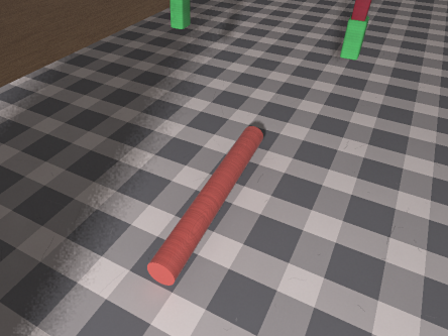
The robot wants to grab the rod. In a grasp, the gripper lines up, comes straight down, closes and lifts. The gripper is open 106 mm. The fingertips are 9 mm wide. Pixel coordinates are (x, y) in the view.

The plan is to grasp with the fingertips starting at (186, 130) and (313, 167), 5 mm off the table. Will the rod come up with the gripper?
Yes.
